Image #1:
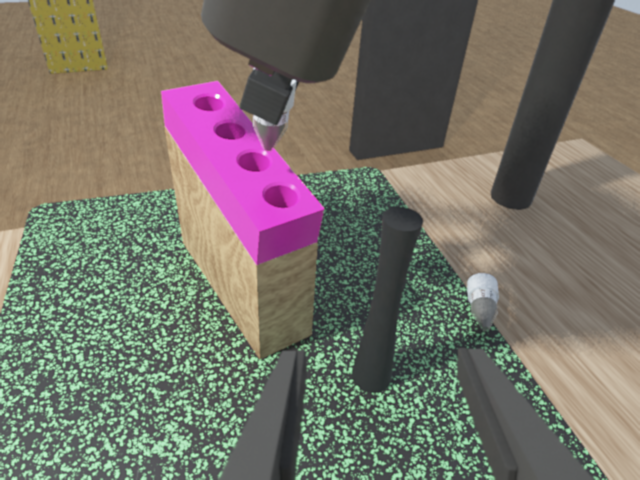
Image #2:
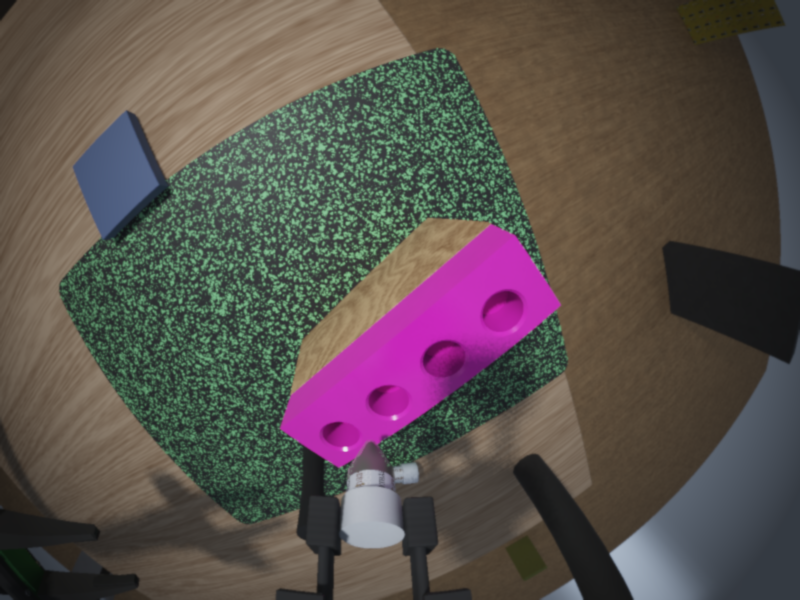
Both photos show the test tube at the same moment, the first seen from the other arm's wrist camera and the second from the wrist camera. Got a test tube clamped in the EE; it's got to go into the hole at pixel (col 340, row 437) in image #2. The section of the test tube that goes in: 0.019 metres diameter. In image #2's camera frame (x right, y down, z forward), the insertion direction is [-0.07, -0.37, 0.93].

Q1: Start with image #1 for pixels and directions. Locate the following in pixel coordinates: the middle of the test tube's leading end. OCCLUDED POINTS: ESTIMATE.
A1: [268, 150]
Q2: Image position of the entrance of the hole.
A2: [281, 194]
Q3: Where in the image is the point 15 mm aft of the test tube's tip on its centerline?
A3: [269, 128]
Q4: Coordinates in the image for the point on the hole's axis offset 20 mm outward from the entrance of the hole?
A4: [284, 167]
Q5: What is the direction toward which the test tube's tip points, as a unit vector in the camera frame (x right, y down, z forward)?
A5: [-0.14, 0.68, 0.72]
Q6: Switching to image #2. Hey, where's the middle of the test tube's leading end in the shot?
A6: [370, 443]
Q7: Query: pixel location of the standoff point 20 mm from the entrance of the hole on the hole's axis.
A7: [338, 466]
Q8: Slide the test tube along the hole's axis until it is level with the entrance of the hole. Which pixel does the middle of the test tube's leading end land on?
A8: [370, 418]
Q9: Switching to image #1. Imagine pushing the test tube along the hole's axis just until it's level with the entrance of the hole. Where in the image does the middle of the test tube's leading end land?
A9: [266, 172]
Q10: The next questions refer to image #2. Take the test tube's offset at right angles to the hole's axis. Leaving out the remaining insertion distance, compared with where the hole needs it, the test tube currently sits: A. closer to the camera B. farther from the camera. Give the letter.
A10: A
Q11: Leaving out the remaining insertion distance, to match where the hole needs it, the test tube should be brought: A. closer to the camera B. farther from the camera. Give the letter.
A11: B
